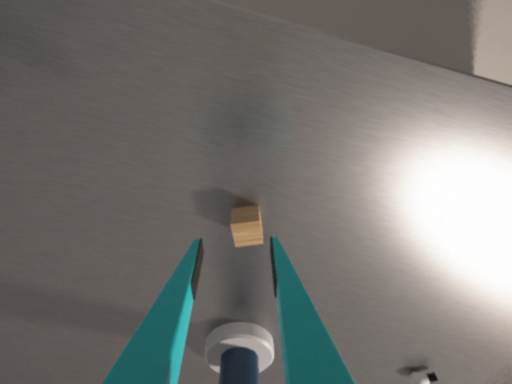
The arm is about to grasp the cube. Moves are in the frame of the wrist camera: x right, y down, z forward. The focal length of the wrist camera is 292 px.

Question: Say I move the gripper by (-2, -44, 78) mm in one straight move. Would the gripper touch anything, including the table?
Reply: No
